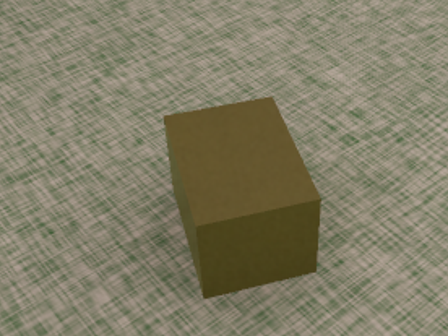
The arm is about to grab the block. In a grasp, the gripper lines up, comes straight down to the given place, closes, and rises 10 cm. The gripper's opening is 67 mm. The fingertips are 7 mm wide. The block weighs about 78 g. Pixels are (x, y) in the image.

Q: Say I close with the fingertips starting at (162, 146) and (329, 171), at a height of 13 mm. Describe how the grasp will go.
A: It slips out as the fingers close.
